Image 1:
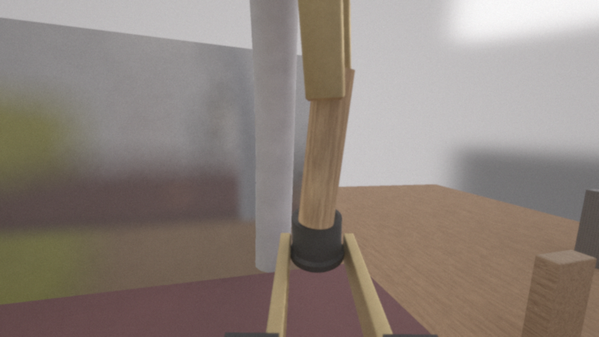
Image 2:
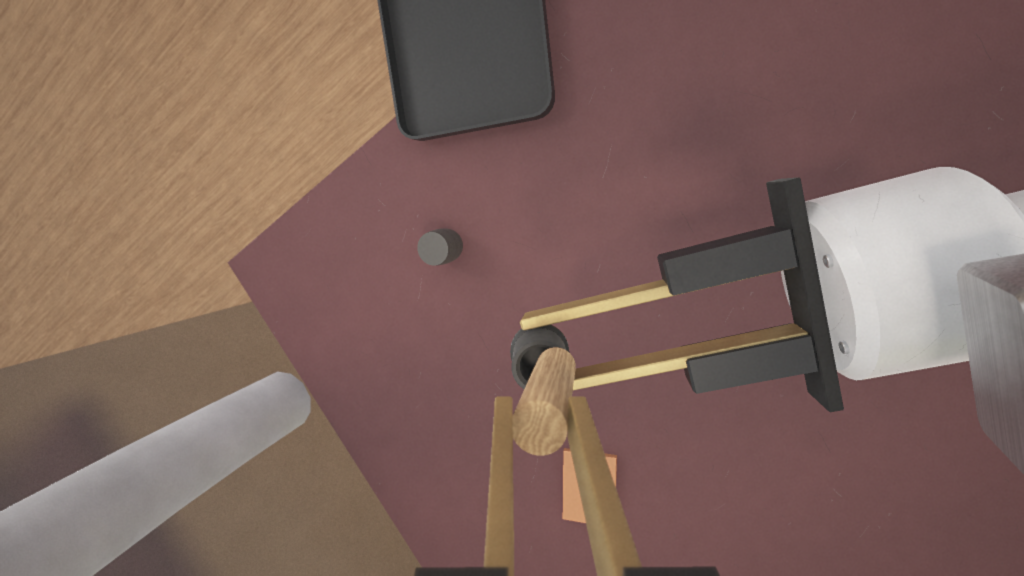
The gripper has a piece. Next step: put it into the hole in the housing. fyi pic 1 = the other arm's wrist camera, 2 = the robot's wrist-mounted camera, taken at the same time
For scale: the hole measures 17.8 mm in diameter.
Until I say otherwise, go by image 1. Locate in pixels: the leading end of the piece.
x=315, y=220
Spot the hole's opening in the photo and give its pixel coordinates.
x=316, y=215
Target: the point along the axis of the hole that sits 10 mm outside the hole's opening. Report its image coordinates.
x=316, y=197
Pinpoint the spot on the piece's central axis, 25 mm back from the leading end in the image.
x=322, y=169
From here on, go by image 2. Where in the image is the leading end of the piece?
x=556, y=366
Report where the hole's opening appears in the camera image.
x=540, y=367
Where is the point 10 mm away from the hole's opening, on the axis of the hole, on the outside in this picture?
x=540, y=376
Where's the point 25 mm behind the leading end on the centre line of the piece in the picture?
x=551, y=384
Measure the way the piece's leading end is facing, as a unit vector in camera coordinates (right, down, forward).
[0.17, -0.11, 0.98]
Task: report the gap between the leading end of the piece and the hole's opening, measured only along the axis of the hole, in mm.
1.4
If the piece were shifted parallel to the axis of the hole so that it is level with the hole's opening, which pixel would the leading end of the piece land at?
x=556, y=365
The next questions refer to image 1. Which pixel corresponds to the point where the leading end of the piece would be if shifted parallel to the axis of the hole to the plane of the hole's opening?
x=315, y=223
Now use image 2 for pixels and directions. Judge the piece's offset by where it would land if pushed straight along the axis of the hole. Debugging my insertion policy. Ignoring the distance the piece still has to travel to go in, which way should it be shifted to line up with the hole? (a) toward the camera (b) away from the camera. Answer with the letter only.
b
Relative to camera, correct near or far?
Far
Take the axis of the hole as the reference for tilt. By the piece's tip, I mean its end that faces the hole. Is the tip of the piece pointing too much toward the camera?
No
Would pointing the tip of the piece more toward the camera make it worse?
No
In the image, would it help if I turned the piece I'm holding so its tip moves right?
No
